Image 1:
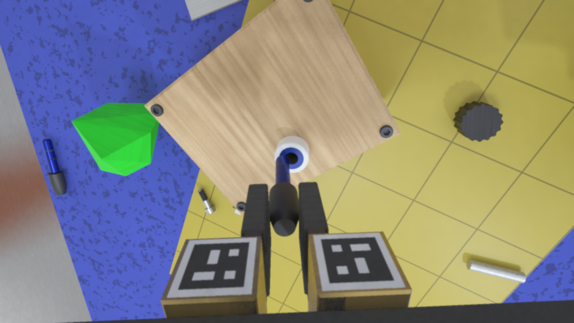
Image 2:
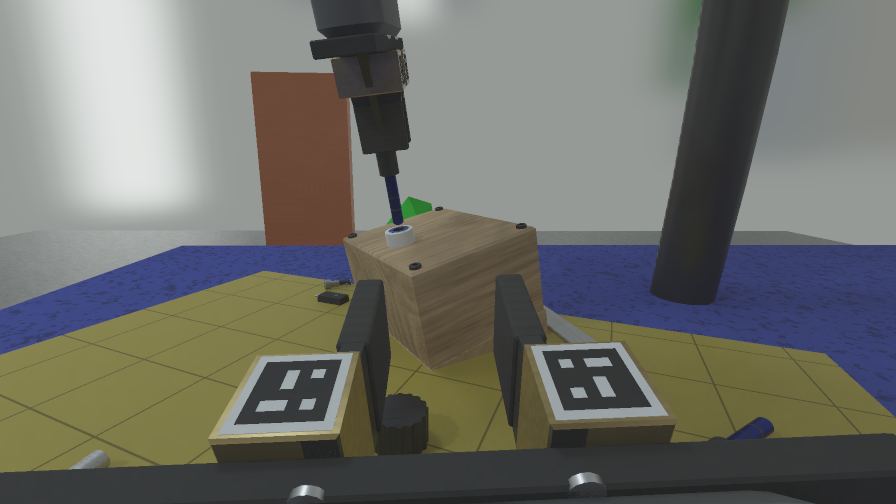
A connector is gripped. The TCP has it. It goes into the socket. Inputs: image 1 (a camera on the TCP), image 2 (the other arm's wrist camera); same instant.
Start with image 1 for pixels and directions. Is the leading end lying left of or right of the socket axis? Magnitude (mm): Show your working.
Leading end at (282, 160), socket at (291, 158)
Gap along the axis ≈ 2.4 mm
Pushed straight in, it lands at (282, 158)
Its miss has a component of 8.3 px left
Scale that way ≈ 2.07 px/mm
Offset = 8.3 / 2.07 = 4.0 mm
So: 4.0 mm left
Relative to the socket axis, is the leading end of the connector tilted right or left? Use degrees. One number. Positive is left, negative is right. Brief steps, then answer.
Leading end at (282, 160)
50 mm back along its center line: (284, 227)
If it were straight, that would be at (263, 233)
The difference has a component of 19.3 px right
At about 3.07 px/mm, that's 19.3 / 3.07 = 6.3 mm
Its back end leans asin(6.3 / 50) = 7° that way, so its leading end points left
So: +7
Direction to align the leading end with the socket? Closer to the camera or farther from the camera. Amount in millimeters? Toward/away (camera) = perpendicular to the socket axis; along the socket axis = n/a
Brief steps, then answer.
Image 1: leading end at (282, 160), socket at (291, 158)
Image 2: leading end at (398, 223), socket at (398, 229)
Let g be the gap along the axis, d the offset away from image 1's camera, and s the offset to the right in image 1
s ≈ -4.0 mm
In image 1 it looks 1.9 mm out along the axis: 0.48 g + 0.88 d + 0.03 s = 1.9
In image 2 it looks 3.4 mm out along the axis: 0.97 g + 0.1 d - 0.24 s = 3.4
Solving: g = 2.4 mm, d = 1.0 mm
So: 1.0 mm closer
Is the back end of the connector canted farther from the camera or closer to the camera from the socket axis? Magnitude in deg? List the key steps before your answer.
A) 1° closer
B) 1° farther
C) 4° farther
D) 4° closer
If it were straight, the connector would be seen about 30° from end-on
It's seen about 26° from end-on
Its back end leans 30 - 26 = 4° closer to the camera, so its leading end points farther from the camera
So: D
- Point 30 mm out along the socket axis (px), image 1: (283, 194)
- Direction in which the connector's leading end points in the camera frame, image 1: [-0.03, -0.43, 0.90]
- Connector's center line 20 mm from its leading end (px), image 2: (392, 191)
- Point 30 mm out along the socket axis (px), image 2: (387, 177)
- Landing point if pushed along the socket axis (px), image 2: (399, 227)
